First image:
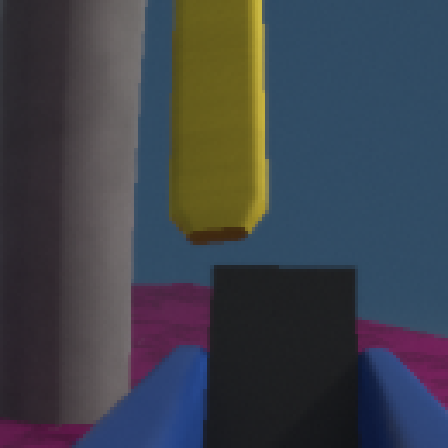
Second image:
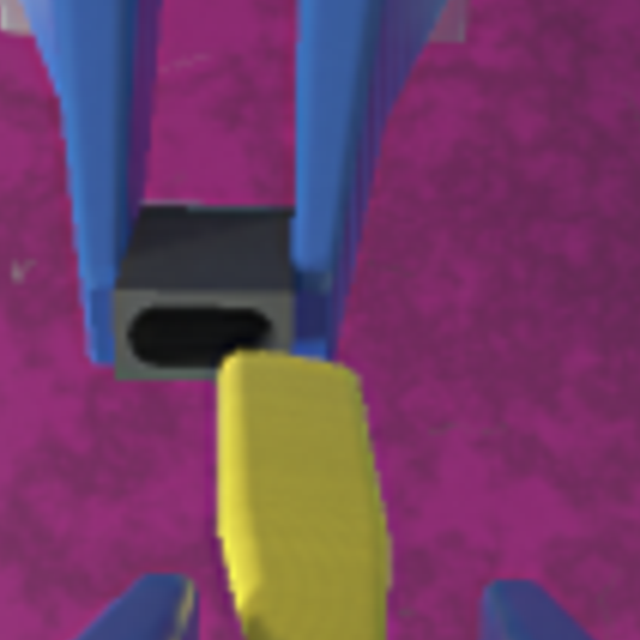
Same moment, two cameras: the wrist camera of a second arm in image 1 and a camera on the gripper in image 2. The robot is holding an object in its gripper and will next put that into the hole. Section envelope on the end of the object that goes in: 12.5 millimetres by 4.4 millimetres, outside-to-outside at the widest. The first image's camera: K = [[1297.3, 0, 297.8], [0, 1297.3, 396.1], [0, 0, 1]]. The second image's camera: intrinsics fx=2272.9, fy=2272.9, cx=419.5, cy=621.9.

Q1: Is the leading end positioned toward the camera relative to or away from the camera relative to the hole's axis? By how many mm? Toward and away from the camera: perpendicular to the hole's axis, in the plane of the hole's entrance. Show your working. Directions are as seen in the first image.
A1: The first image: leading end at (217, 235), hole at (284, 288)
The second image: leading end at (289, 369), hole at (202, 337)
Let g be the gap along the axis, d the offset away from the first image's camera, and s the offset to the right in the first image
s ≈ -8.3 mm
In the first image it looks 6.3 mm out along the axis: 0.8 g - 0.6 d - 0.02 s = 6.3
In the second image it looks 1.4 mm out along the axis: 0.27 g + 0.94 d + 0.21 s = 1.4
Solving: g = 8.4 mm, d = 0.9 mm
Final answer: Away, 0.9 mm
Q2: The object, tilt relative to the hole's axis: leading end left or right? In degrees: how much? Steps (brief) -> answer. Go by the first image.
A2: Leading end at (217, 235)
30 mm back along its center line: (217, 62)
If it were straight, that would be at (227, 61)
The difference has a component of 9.3 px left
At about 7.43 px/mm, that's 9.3 / 7.43 = 1.3 mm
Its rear end leans asin(1.3 / 30) = 2° that way, so its leading end points right
Final answer: Right, 2°
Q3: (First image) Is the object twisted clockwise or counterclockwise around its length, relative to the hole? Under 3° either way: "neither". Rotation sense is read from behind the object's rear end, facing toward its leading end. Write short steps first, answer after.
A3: Across its leading end, its midline runs from (188, 238) to (247, 232)
Matched to the hole, that would run from (187, 236) to (248, 235)
So it's rolled about 8° clockwise
Final answer: Clockwise
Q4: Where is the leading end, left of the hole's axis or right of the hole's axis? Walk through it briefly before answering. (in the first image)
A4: Leading end at (217, 235), hole at (284, 288)
Gap along the axis ≈ 8.3 mm
Pushed straight in, it lands at (214, 290)
Its miss has a component of 69.3 px left
Scale that way ≈ 8.4 px/mm
Offset = 69.3 / 8.4 = 8.2 mm
Final answer: Left
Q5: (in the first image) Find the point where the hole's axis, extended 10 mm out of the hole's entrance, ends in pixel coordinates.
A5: (285, 223)
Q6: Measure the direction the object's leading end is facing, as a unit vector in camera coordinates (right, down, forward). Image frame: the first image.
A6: [0.03, 0.85, -0.53]
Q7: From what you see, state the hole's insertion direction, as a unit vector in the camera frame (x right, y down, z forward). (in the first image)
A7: [-0.01, 0.85, -0.53]
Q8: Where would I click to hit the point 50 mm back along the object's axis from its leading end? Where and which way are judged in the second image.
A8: (309, 574)
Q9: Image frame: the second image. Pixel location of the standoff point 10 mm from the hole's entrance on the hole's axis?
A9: (196, 367)
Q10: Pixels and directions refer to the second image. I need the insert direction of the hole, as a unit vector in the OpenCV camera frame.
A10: [-0.04, -0.39, 0.92]
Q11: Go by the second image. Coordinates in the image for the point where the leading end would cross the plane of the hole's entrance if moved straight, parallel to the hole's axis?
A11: (290, 344)
